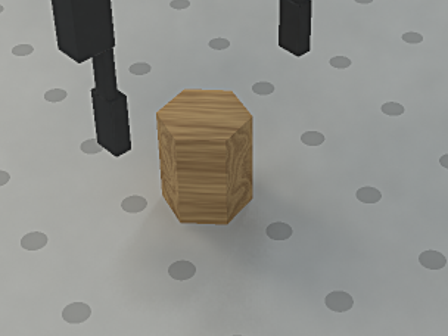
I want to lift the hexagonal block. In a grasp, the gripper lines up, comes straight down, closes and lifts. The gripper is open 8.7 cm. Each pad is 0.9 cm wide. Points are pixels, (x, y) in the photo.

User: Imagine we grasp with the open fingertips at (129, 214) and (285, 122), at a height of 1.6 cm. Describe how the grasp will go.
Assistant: It's held firmly, and lifts cleanly.
